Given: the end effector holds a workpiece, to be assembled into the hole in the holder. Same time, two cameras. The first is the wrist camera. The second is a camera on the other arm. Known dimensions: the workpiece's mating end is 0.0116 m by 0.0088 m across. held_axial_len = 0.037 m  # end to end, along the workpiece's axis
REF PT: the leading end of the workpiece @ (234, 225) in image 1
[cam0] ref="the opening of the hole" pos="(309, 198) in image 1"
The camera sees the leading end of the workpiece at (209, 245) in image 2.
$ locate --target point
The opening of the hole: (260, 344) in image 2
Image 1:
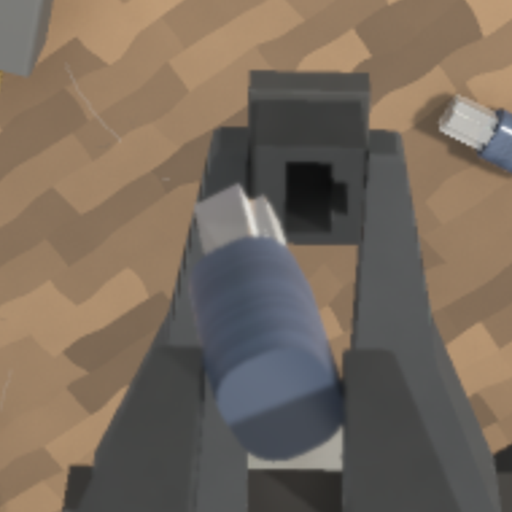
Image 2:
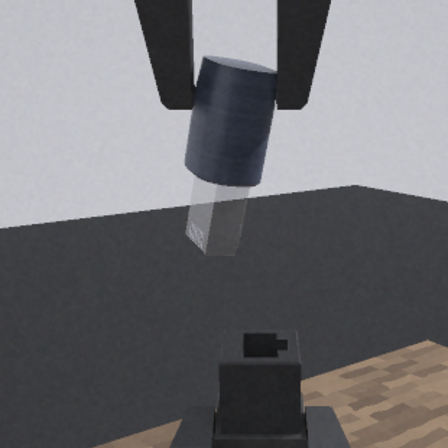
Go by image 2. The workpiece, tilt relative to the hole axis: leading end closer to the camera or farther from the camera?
farther
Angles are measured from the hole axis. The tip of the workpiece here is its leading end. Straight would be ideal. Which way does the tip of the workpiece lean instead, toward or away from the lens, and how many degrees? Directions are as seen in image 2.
Away from the lens, 2°
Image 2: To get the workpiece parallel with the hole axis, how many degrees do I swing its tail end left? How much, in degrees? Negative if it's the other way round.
10
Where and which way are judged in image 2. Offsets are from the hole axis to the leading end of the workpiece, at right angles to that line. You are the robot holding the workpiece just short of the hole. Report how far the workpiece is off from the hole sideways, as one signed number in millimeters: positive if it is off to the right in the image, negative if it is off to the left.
-10 mm
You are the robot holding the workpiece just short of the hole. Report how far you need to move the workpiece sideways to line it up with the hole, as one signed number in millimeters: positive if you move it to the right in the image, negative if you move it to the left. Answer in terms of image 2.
+10 mm
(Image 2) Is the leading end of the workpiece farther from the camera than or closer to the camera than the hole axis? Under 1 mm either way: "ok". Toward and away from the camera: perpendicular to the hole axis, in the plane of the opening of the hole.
farther
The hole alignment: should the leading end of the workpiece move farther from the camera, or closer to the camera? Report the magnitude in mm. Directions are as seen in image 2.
closer, 7 mm
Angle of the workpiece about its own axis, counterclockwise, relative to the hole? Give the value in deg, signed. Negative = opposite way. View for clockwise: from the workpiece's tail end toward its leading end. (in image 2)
25
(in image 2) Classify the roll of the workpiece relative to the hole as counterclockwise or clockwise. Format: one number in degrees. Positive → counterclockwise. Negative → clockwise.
25
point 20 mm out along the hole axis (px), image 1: (310, 271)
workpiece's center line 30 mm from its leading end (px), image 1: (271, 367)
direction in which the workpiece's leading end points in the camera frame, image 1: [-0.18, -0.47, 0.86]
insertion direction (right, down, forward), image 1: [0.00, -0.44, 0.90]
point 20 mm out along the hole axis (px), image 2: (260, 252)
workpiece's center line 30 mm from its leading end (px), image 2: (234, 99)
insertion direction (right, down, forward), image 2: [0.00, 0.94, 0.33]
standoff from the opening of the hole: 20 mm
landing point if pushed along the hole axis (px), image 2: (211, 331)
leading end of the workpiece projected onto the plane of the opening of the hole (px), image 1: (239, 156)
